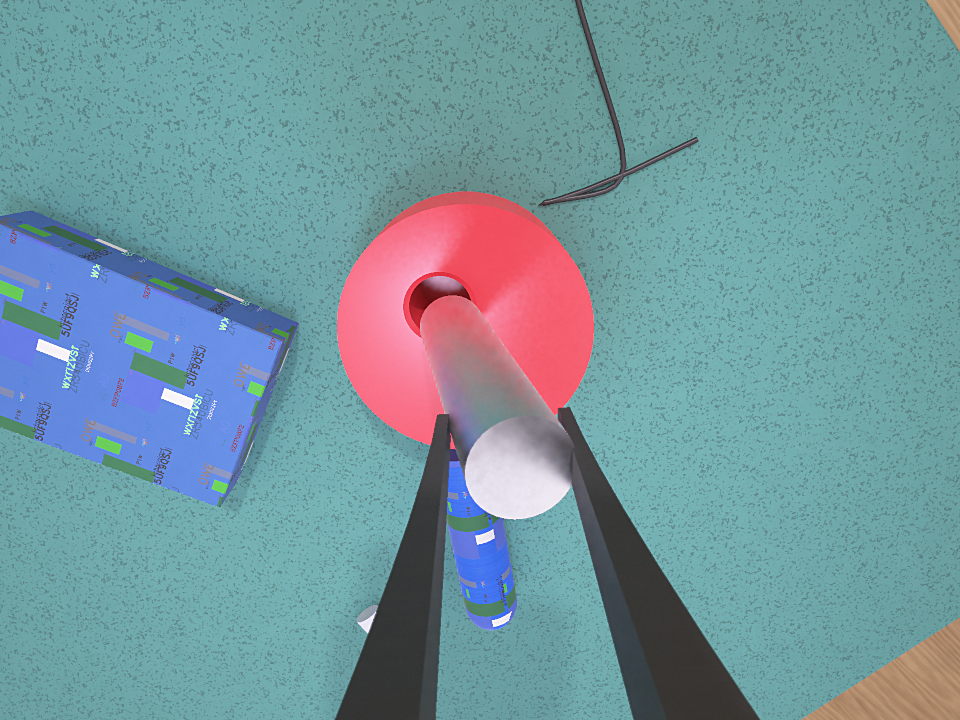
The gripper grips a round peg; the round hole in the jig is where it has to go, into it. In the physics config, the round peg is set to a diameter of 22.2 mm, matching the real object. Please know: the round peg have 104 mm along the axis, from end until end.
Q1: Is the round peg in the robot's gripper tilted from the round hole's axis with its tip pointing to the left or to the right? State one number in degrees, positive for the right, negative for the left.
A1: -8.8
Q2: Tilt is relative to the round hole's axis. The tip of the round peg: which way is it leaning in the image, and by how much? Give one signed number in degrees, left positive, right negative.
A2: 8.8°
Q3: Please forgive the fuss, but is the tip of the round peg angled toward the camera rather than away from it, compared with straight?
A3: No
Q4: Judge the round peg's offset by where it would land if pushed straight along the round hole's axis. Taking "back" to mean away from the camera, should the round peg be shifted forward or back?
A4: forward
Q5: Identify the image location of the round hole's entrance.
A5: (440, 308)
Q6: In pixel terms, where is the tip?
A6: (451, 326)
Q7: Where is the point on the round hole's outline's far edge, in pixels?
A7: (436, 338)
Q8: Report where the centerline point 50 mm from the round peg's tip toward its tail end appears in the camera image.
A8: (475, 375)
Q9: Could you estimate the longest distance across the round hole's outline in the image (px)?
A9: 63 px
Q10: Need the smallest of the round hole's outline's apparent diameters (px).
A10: 60 px
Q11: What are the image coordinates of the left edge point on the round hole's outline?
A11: (408, 303)
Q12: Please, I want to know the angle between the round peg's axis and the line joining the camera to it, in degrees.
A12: 17.1°
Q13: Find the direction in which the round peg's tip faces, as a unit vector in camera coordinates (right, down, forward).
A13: [-0.17, -0.31, 0.93]
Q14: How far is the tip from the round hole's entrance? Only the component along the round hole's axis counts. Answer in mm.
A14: 19 mm
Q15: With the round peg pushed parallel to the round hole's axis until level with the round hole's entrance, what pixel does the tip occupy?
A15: (453, 312)
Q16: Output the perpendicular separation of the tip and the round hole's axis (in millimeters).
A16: 5 mm
